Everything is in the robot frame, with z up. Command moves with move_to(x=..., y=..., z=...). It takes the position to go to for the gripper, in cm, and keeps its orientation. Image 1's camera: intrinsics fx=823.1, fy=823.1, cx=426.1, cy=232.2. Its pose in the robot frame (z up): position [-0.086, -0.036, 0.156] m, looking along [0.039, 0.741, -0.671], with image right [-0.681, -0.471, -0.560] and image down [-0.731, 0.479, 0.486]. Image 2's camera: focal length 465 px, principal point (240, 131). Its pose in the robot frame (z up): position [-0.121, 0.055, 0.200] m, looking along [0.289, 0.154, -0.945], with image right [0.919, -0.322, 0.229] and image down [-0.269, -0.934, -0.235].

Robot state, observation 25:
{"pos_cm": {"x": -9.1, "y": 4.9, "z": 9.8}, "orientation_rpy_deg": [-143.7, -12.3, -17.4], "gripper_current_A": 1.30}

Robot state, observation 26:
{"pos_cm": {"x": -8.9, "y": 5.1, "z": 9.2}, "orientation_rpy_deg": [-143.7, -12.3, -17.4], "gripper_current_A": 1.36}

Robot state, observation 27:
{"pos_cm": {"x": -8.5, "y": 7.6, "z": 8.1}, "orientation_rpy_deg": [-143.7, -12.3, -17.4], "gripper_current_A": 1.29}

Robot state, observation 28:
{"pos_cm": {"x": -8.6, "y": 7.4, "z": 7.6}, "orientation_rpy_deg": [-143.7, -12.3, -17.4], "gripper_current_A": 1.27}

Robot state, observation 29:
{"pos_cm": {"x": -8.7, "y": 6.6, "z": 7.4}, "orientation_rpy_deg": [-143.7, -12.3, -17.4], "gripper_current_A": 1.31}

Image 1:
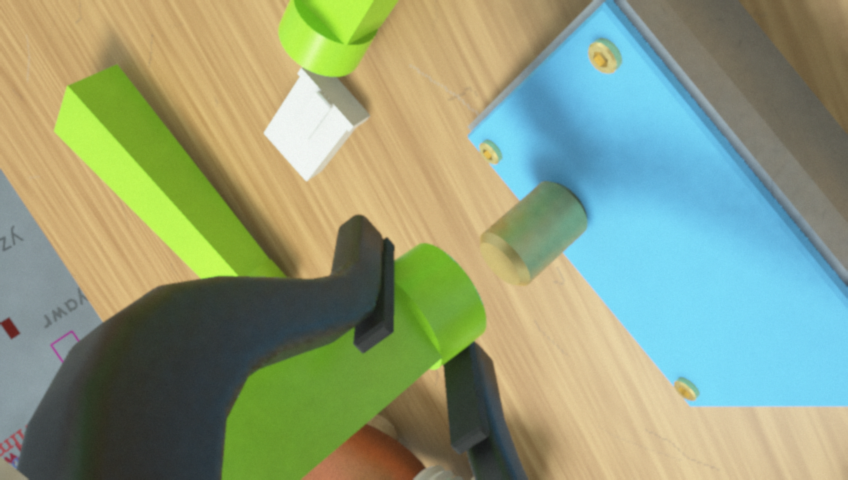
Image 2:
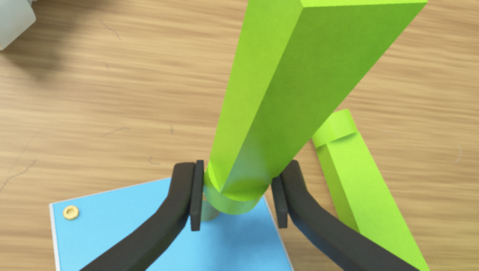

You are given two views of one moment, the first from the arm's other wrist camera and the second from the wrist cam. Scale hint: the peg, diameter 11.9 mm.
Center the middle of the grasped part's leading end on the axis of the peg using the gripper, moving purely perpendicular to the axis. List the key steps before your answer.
Now at {"x": -8.7, "y": 6.6, "z": 7.4}
Move by {"x": -0.3, "y": 1.0, "z": -0.4}
x: -8.7 - 0.3 = -9.0
y: 6.6 + 1.0 = 7.6
z: 7.4 - 0.4 = 7.0
Answer: move_to(x=-9.0, y=7.6, z=7.0)
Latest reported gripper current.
1.31 A
